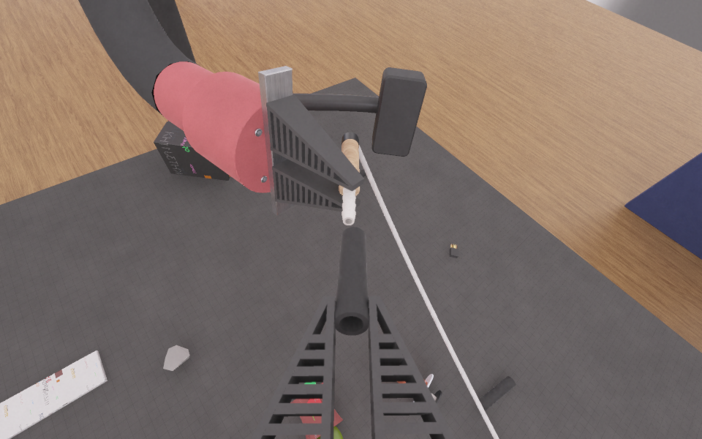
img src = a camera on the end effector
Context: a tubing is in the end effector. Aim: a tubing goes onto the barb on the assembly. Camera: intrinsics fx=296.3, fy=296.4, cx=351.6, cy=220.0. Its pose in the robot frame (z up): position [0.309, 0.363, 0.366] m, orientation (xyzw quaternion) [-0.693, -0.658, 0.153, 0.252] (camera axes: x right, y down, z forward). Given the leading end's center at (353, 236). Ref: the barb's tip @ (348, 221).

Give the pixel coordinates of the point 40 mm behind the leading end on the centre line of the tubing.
(352, 301)
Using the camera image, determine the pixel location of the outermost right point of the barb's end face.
(354, 221)
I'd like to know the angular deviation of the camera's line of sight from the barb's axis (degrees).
43°
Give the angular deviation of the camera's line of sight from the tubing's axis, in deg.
35°
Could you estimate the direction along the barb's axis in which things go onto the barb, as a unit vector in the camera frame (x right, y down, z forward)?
[0.01, -0.69, 0.73]
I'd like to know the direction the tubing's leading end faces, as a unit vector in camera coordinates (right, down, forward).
[0.02, -0.53, 0.85]
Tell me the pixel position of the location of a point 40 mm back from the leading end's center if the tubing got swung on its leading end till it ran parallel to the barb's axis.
(353, 314)
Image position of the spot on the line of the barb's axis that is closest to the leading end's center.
(348, 243)
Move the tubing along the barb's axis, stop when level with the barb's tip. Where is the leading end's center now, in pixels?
(353, 215)
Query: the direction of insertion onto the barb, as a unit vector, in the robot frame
[-0.97, 0.12, -0.22]
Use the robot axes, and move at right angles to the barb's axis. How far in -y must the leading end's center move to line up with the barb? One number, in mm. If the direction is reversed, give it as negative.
2.2
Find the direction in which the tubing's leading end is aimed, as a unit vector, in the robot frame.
[-0.90, 0.15, -0.41]
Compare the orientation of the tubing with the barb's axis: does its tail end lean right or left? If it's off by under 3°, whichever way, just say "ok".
ok
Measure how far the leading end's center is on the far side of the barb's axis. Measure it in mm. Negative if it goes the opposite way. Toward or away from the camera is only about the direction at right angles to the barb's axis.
-4.6
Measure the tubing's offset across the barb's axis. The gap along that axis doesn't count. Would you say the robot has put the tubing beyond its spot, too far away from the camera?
No
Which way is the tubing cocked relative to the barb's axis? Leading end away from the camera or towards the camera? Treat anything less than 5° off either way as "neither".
Away
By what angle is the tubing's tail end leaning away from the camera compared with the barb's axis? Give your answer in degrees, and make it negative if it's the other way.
-11
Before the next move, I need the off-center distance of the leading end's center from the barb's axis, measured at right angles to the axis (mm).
5.2 mm
